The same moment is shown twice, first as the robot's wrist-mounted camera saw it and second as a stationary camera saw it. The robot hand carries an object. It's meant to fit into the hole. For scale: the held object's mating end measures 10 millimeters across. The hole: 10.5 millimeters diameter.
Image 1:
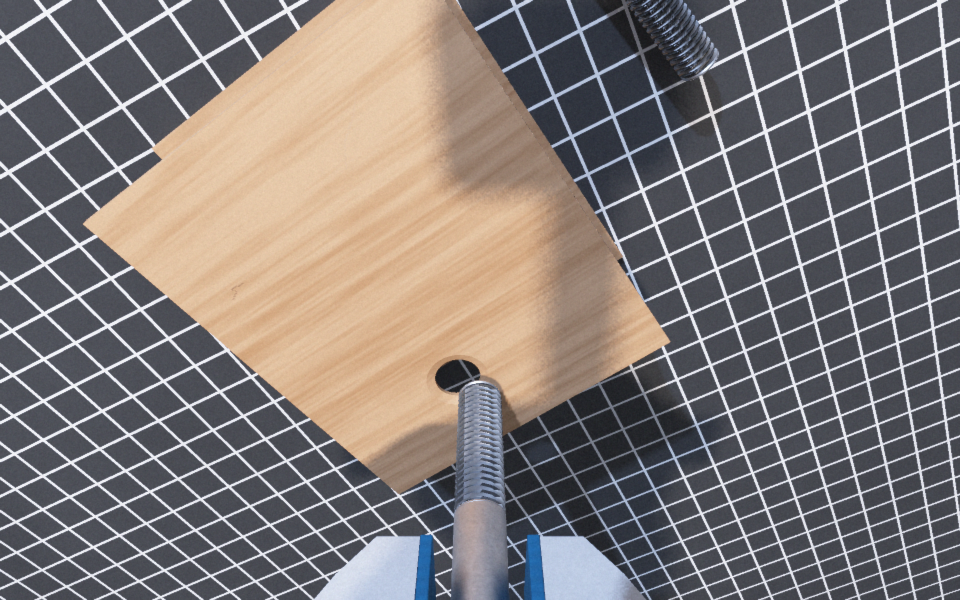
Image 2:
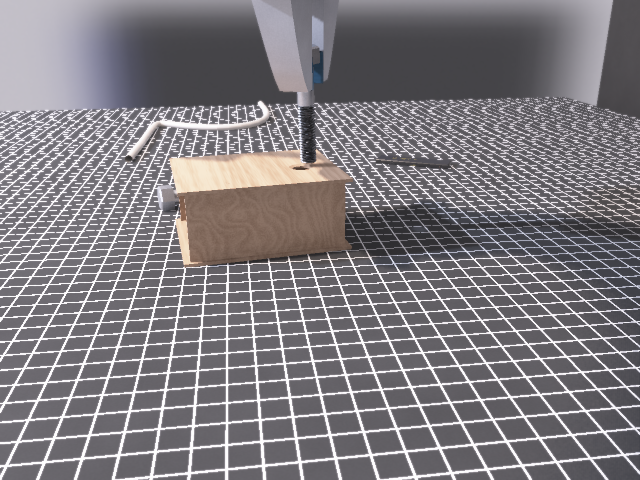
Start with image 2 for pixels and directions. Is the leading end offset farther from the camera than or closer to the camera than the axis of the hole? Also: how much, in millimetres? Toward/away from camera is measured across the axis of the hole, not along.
3.5 mm farther
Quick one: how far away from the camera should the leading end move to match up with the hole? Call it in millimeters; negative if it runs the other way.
-3.5
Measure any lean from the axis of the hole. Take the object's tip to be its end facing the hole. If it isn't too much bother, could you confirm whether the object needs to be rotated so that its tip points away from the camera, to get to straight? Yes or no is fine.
No
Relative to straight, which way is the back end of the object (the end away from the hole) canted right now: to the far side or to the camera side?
Camera side
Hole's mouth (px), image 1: (458, 380)
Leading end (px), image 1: (480, 395)
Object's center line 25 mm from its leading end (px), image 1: (480, 479)
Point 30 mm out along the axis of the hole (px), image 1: (467, 479)
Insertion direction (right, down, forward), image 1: [-0.09, -0.54, 0.84]
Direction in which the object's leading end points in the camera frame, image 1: [0.00, -0.54, 0.84]
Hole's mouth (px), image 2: (301, 166)
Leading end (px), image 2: (308, 161)
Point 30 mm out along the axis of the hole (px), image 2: (300, 116)
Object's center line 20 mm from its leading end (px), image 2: (307, 128)
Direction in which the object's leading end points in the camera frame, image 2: [0.03, 0.90, 0.44]
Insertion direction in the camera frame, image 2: [0.00, 0.93, 0.36]
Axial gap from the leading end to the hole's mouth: 2.5 mm
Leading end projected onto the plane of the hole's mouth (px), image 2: (308, 165)
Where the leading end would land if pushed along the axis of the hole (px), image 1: (479, 388)
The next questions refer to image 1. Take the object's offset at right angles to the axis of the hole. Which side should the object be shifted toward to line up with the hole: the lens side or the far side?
the lens side
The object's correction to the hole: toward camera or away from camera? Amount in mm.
Toward camera, 3.3 mm.
